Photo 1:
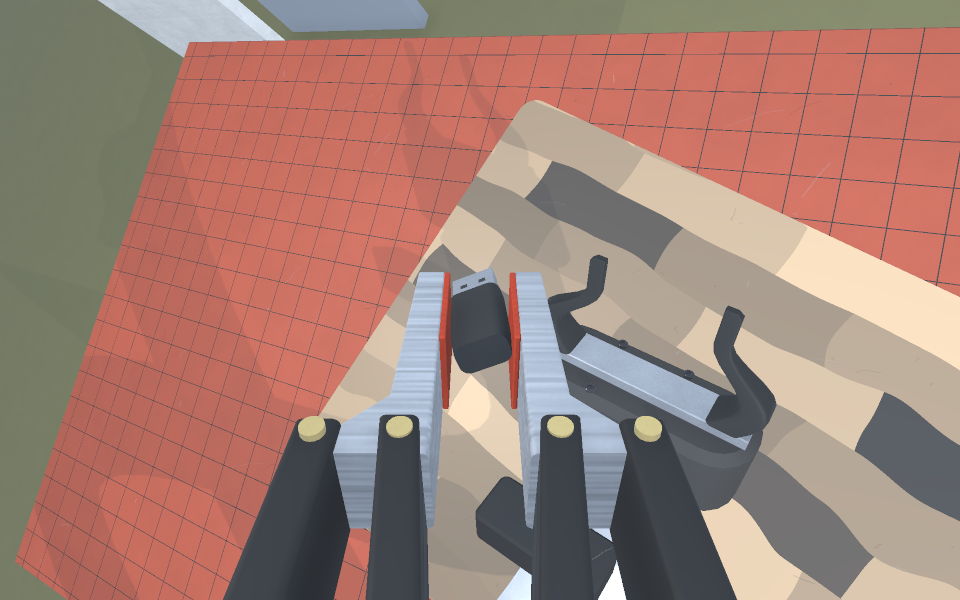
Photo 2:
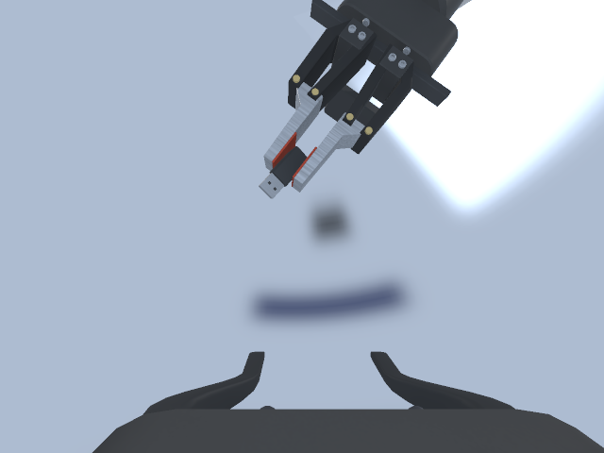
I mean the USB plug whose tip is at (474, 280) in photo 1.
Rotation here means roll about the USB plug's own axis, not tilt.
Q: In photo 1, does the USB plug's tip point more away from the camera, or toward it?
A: away
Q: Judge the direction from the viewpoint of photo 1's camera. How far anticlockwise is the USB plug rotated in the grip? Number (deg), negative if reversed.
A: 21
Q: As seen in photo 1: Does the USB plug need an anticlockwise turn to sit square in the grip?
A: no
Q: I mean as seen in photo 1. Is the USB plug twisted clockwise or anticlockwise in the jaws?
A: anticlockwise
